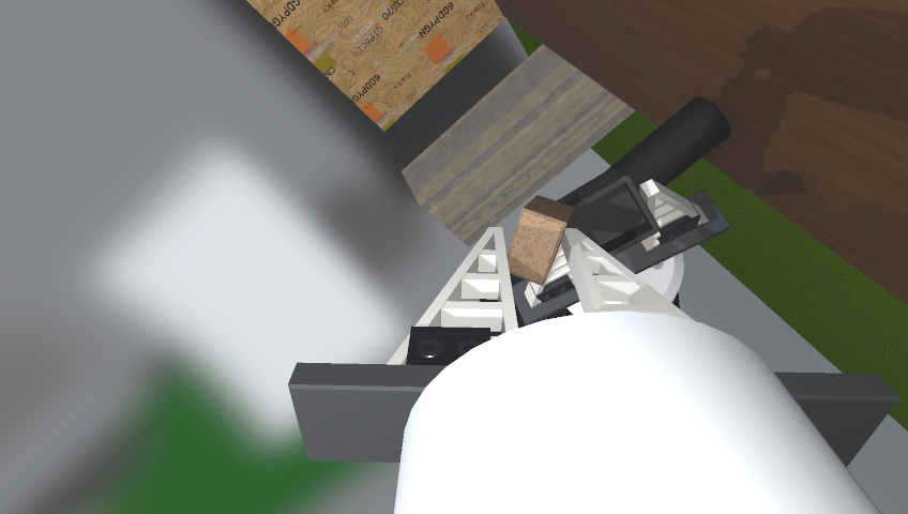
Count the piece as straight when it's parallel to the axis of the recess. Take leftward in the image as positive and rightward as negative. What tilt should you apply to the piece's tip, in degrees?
6°

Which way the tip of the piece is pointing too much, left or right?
It points too much to the right.

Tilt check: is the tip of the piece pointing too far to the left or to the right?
right

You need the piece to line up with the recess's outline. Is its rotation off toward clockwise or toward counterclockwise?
It's off toward counterclockwise.

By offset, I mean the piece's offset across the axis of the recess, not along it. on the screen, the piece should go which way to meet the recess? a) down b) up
b

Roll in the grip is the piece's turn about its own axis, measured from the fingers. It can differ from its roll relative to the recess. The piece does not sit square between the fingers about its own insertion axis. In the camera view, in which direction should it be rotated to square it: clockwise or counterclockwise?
Counterclockwise

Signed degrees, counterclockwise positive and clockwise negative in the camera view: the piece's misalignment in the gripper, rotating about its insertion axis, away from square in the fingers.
-16°

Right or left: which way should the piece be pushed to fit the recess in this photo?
It should be pushed to the right.

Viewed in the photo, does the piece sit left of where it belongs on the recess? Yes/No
Yes

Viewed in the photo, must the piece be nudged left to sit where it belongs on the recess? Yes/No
No
